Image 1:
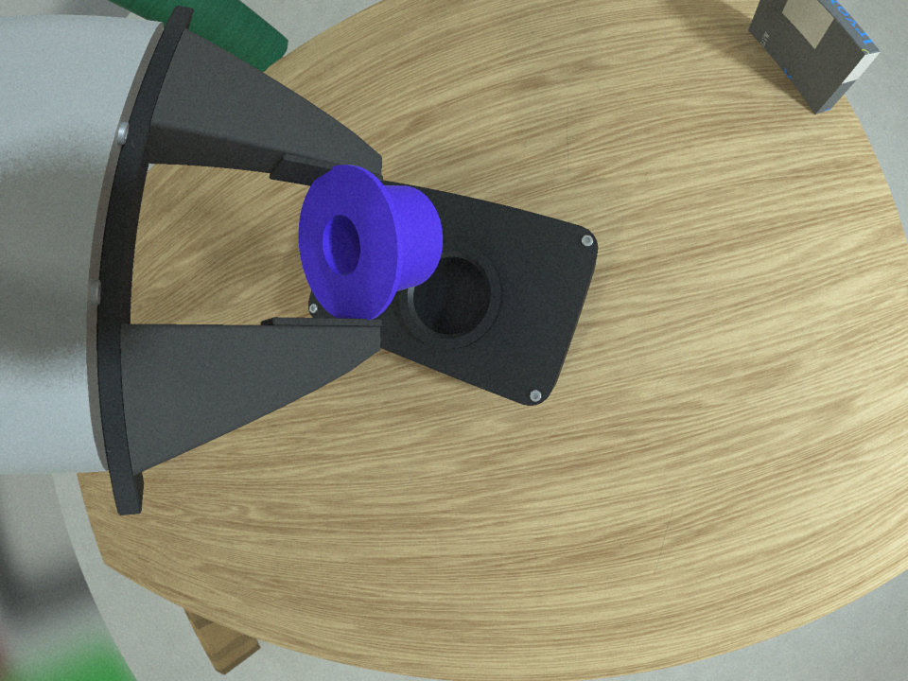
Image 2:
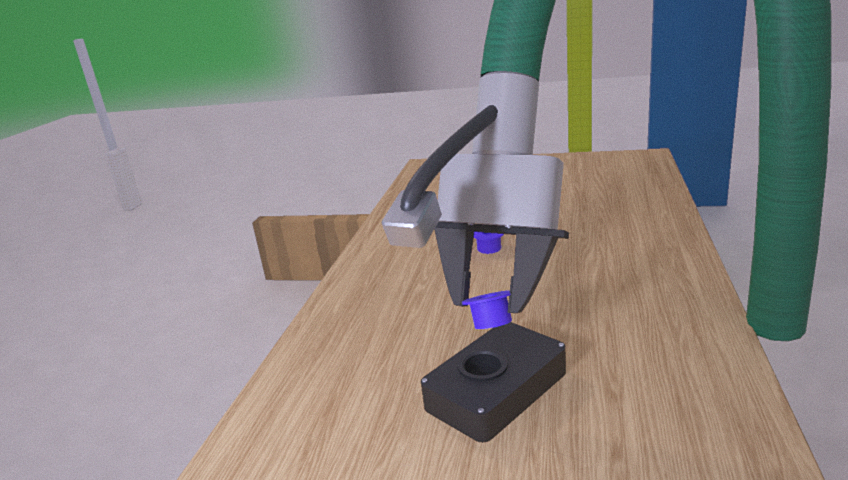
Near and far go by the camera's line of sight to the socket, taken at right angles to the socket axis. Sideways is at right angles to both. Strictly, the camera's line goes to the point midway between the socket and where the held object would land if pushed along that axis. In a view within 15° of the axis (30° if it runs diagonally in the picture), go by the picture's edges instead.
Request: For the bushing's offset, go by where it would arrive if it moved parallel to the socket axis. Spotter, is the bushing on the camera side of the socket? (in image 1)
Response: No
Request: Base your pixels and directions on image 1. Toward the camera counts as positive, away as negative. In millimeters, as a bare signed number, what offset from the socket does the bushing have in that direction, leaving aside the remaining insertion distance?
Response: -6
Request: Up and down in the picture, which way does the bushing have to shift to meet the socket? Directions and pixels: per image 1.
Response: Down
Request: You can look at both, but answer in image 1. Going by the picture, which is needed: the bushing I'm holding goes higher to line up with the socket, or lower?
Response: lower
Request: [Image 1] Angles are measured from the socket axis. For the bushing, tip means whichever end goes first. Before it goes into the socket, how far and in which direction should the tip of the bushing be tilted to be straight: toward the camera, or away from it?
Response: 9.7° away from the camera
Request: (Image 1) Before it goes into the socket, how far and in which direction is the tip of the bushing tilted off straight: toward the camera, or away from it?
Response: 9.7° toward the camera
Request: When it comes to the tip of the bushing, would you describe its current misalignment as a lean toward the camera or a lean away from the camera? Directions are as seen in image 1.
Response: Toward
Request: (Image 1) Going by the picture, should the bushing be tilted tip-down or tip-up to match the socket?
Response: tip-down
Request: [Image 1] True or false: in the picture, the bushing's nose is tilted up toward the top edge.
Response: True
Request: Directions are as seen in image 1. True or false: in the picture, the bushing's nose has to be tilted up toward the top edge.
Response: False
